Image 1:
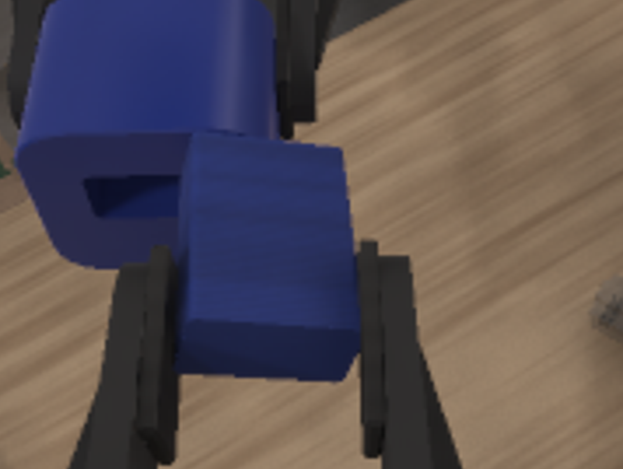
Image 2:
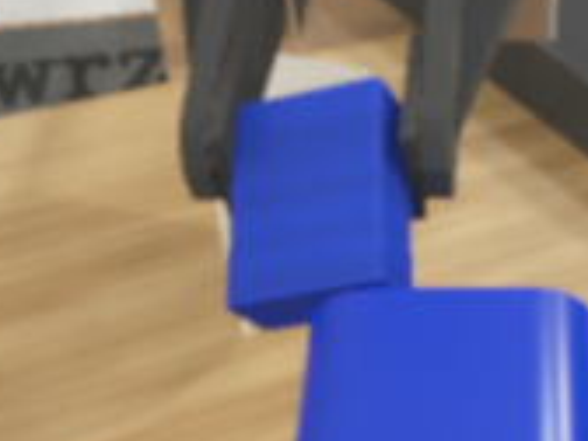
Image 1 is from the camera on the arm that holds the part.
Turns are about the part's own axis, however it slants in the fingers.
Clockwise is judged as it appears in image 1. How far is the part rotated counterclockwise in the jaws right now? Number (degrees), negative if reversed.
-16

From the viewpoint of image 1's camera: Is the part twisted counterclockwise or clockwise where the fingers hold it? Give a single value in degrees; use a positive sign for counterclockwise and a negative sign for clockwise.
-16

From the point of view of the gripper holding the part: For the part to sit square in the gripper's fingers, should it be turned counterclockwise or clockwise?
counterclockwise
